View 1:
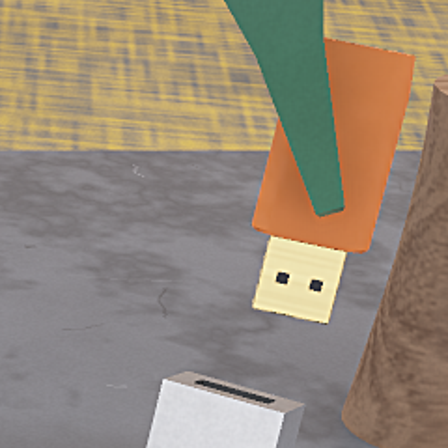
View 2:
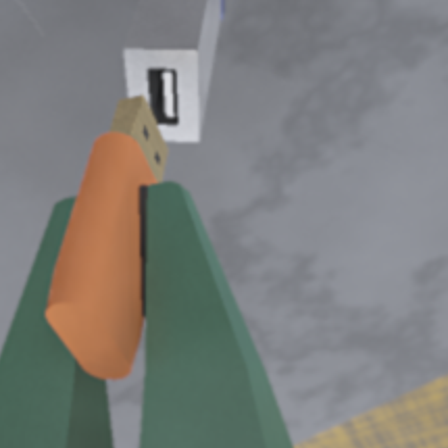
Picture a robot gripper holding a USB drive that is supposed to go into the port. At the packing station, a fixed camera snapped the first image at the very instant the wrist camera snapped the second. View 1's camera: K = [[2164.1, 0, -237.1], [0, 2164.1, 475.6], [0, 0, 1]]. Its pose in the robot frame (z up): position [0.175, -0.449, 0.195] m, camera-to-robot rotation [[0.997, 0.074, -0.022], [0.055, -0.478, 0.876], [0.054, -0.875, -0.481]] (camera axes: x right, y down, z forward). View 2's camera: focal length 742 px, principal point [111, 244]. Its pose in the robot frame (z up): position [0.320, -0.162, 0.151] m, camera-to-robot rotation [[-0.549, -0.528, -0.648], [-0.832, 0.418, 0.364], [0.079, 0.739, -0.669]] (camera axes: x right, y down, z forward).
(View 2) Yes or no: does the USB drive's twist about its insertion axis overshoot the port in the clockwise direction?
No
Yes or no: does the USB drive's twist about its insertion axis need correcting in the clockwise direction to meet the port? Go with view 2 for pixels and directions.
Yes
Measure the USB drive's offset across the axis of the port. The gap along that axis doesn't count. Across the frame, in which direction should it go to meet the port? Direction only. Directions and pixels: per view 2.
right
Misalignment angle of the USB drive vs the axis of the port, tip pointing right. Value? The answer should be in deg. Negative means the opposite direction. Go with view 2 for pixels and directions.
0
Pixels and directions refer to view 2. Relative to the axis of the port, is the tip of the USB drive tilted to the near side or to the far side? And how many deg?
0°
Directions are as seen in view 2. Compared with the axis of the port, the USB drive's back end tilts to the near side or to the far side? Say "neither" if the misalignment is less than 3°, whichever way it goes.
neither
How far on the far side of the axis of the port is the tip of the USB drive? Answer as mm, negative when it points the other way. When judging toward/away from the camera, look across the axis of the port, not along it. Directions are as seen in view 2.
-5
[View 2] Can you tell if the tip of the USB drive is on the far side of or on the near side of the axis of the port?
Near side
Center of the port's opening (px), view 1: [234, 391]
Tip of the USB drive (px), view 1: [289, 314]
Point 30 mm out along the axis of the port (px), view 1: [281, 209]
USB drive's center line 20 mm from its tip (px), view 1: [321, 191]
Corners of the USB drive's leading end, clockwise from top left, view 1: [252, 304], [327, 320], [328, 325], [252, 308]
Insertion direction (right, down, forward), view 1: [-0.19, 0.95, 0.26]
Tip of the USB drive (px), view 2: [144, 125]
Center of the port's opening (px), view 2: [163, 97]
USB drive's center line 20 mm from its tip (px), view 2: [122, 213]
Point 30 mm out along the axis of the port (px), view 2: [135, 218]
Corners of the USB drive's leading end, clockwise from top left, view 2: [117, 99], [144, 93], [169, 149], [144, 154]
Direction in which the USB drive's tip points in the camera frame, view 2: [0.19, -0.75, 0.64]
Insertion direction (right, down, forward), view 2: [0.19, -0.75, 0.64]
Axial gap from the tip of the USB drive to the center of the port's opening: 14 mm
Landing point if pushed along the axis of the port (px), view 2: [157, 73]
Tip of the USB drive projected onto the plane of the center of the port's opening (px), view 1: [267, 400]
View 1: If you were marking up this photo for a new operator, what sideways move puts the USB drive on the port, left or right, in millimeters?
Left, 5 mm
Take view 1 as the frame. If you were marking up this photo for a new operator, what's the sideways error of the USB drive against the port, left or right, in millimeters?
Right, 5 mm
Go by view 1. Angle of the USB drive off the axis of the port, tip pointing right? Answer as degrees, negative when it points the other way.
0
